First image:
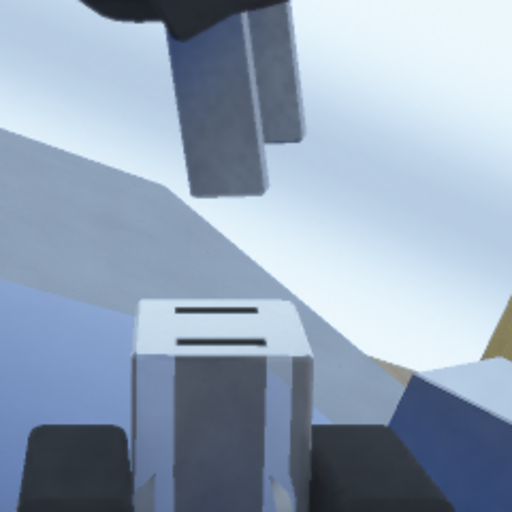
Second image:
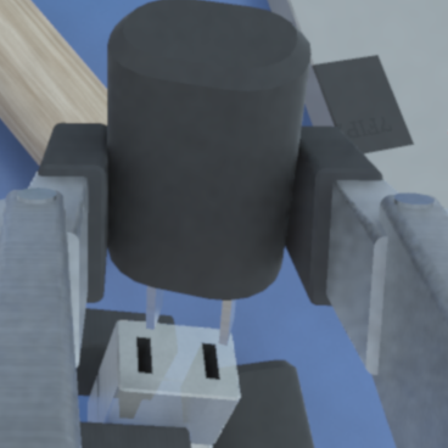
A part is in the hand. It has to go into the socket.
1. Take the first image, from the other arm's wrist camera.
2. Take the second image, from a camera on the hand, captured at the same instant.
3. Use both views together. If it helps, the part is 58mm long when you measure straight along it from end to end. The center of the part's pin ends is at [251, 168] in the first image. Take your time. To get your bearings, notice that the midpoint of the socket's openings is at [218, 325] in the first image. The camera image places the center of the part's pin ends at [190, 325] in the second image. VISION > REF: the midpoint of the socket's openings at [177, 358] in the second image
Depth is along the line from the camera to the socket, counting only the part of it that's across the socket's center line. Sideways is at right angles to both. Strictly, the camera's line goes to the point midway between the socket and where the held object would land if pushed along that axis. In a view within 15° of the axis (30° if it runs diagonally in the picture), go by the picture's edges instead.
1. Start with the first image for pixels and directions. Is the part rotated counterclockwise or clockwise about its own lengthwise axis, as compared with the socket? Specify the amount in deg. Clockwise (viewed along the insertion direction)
Clockwise, 19 degrees
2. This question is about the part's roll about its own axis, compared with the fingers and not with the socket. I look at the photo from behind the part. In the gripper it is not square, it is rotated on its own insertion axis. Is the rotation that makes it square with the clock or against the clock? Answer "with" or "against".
against
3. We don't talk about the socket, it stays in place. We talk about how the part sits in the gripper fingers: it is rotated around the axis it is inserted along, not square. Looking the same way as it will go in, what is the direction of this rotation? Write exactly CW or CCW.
CW
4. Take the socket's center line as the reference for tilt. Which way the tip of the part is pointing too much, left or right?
It points too much to the right.
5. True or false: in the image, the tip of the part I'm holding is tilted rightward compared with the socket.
True
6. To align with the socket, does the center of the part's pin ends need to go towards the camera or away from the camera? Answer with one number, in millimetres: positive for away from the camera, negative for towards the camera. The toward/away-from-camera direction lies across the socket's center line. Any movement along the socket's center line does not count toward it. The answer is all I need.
+1.5
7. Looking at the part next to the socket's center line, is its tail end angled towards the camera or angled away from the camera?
Towards
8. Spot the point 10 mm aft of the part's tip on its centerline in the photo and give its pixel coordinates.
[235, 52]
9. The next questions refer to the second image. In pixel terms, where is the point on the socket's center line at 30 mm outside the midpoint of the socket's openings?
[223, 257]
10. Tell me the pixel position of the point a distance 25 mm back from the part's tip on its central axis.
[197, 213]
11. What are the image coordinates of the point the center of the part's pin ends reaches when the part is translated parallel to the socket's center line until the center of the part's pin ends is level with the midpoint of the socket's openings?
[170, 368]
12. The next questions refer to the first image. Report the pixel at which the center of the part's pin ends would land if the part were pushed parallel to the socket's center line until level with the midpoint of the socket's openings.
[247, 329]
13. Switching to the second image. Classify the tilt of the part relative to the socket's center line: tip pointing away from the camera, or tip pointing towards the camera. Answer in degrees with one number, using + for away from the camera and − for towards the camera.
-4
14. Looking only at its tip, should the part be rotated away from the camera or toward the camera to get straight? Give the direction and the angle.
Away from the camera, 4°
